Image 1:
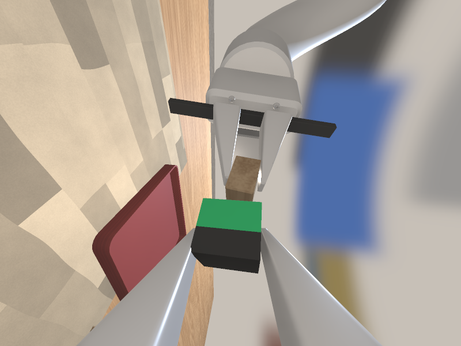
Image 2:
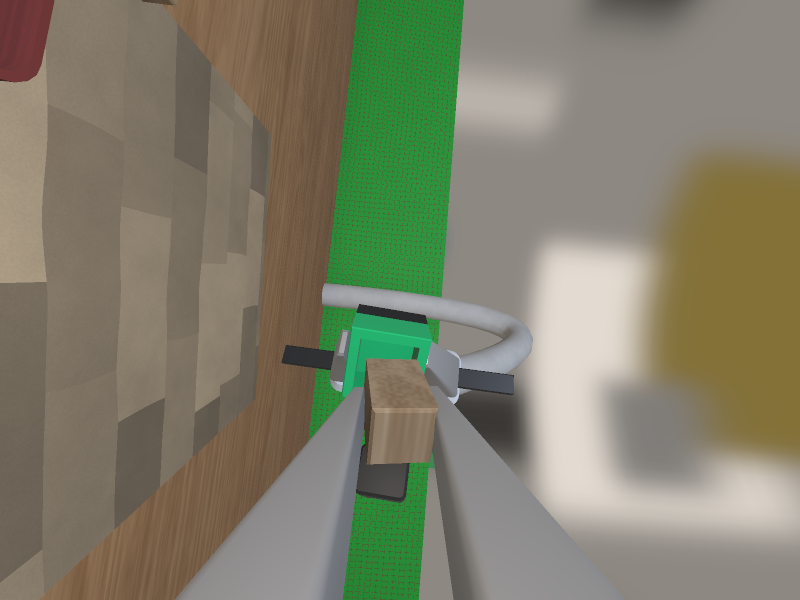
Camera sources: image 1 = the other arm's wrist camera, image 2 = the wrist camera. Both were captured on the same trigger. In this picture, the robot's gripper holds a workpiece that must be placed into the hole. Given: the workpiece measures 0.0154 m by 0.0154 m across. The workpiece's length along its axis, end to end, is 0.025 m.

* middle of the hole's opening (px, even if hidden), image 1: (234, 212)
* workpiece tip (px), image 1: (238, 198)
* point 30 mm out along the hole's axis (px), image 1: (239, 167)
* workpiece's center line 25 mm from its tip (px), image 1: (248, 165)
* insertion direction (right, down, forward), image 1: [-0.14, 0.79, -0.60]
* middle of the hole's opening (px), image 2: (385, 369)
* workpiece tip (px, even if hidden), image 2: (389, 380)
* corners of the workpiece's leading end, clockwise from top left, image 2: (368, 359), (414, 360), (408, 400), (365, 400)
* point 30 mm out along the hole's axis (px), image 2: (381, 431)
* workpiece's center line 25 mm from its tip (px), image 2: (402, 438)
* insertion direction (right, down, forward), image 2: [-0.01, -0.30, 0.95]
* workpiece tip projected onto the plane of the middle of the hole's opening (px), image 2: (389, 364)
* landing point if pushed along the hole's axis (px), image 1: (236, 214)
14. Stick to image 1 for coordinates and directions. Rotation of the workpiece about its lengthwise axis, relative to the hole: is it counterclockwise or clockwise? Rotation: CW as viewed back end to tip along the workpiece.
counterclockwise
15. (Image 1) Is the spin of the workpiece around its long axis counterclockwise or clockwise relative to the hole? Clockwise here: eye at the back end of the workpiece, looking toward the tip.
counterclockwise
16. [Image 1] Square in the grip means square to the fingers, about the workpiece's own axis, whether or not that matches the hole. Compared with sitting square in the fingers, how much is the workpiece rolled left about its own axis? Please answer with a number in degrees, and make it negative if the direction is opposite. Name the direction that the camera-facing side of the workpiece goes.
+6
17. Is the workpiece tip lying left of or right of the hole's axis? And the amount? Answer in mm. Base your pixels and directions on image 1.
right, 1.5 mm
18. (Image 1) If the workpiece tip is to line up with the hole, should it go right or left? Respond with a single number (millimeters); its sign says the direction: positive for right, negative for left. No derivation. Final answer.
-1.5
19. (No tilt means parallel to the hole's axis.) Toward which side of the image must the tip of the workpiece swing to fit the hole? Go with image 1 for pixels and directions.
Right
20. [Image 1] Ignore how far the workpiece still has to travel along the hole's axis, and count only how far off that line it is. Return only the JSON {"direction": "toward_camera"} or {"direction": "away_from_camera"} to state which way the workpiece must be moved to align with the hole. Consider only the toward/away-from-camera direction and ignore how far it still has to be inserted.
{"direction": "toward_camera"}
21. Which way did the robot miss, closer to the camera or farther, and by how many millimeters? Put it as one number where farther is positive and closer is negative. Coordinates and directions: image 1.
+2.1 mm
